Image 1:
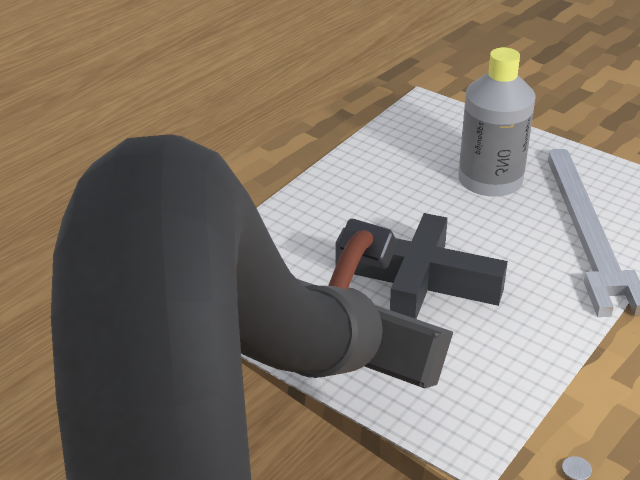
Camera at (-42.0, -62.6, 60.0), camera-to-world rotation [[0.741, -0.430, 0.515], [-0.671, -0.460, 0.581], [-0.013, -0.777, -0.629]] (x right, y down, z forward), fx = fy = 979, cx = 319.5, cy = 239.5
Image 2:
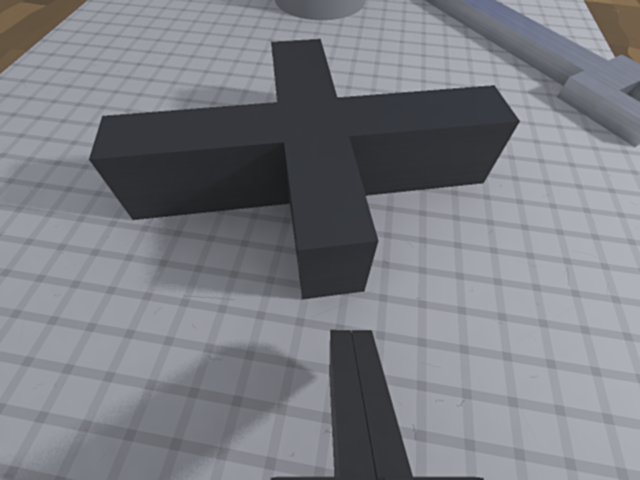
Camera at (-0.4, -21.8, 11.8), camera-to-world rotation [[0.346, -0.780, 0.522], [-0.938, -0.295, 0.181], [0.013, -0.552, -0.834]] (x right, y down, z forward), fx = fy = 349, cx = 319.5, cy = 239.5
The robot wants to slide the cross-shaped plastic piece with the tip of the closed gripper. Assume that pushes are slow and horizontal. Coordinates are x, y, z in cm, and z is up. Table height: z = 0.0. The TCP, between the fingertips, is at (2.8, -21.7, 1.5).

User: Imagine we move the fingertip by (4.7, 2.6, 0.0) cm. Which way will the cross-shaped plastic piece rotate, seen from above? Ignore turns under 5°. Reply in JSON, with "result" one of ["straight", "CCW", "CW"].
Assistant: {"result": "straight"}
